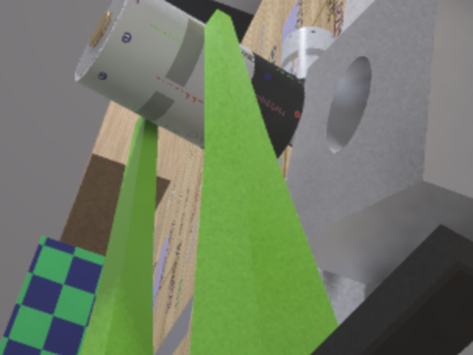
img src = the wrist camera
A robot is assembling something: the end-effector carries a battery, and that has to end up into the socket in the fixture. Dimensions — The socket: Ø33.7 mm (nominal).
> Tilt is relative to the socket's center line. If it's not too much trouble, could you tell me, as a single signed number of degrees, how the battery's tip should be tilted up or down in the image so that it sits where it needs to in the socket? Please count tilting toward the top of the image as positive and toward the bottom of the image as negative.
+9°
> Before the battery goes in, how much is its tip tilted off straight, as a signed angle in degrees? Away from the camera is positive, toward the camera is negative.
+10°
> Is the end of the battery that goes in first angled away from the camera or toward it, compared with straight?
away
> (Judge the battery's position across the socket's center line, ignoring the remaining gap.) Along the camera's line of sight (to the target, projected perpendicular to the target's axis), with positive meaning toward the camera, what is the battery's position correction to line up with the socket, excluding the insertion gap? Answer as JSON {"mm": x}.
{"mm": -14.8}
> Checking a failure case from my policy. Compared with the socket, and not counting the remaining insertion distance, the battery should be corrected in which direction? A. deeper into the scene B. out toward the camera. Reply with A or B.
A
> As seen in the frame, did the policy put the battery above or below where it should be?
Below
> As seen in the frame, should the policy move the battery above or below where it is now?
Above
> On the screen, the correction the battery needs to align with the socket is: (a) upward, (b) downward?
(a) upward
